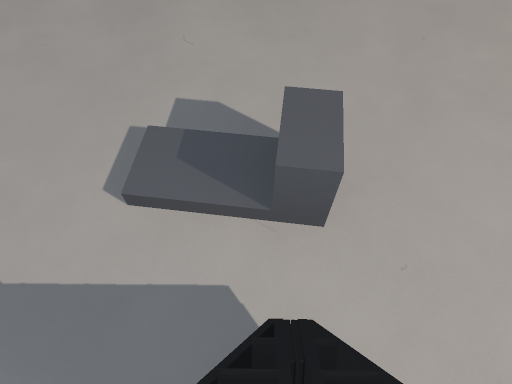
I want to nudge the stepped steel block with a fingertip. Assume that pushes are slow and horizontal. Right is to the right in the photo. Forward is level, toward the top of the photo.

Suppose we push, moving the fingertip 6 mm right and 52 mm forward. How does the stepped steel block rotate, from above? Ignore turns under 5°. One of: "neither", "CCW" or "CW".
CCW
